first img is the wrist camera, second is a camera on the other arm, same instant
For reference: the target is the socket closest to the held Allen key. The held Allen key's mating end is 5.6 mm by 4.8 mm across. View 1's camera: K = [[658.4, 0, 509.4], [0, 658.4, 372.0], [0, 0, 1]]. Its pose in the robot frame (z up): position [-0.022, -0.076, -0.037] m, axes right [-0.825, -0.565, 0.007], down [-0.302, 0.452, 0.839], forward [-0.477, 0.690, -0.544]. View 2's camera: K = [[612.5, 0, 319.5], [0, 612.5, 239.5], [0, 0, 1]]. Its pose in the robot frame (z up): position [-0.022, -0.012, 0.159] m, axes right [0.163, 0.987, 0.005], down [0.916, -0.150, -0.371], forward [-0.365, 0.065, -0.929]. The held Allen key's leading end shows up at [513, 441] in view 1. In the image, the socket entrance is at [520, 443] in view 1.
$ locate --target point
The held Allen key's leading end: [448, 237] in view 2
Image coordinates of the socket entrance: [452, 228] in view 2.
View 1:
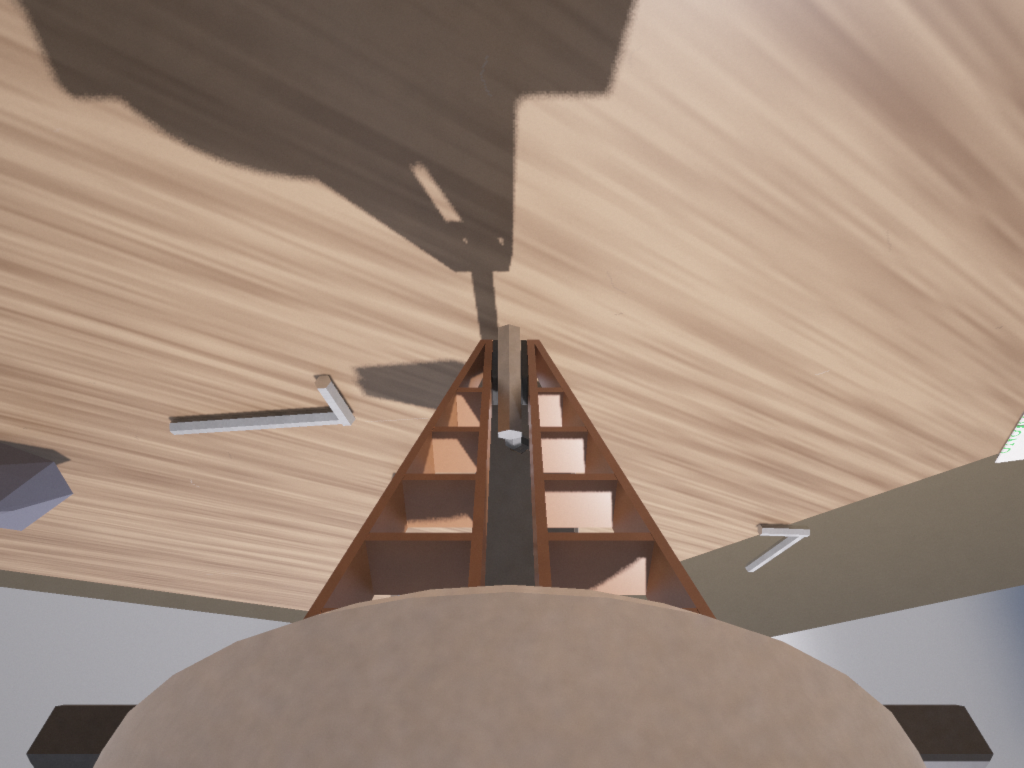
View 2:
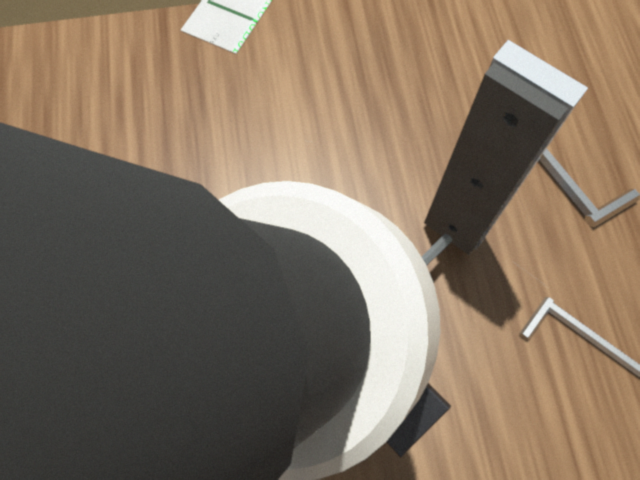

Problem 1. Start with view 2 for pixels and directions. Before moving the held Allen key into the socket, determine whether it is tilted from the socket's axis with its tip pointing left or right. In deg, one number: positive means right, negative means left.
7
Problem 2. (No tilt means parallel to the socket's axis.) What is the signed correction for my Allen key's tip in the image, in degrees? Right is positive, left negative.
-7°
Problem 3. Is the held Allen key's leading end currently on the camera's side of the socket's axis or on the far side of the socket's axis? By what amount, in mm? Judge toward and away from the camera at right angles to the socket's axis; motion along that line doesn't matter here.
camera's side, 2.5 mm
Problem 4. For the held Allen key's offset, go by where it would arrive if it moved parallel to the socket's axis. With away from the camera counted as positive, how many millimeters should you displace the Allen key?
2.5 mm
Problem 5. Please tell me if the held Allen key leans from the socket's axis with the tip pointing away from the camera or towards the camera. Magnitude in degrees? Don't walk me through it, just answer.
away, 6°
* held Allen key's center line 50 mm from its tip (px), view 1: [510, 367]
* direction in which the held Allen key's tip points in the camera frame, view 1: [0.02, 0.45, 0.90]
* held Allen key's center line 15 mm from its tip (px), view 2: [429, 255]
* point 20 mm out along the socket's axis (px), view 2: [430, 256]
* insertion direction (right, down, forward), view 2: [0.63, -0.72, 0.29]
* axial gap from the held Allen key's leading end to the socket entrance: 6.6 mm
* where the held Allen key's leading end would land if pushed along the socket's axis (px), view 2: [455, 228]
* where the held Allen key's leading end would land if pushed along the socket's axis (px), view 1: [515, 451]
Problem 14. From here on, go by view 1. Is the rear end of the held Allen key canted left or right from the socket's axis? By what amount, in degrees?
right, 5°
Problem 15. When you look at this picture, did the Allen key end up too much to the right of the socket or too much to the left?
left
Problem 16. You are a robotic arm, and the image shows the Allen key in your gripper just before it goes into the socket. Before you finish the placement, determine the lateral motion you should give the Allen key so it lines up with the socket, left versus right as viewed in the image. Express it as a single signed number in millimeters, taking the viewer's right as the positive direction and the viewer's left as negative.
+1.9 mm
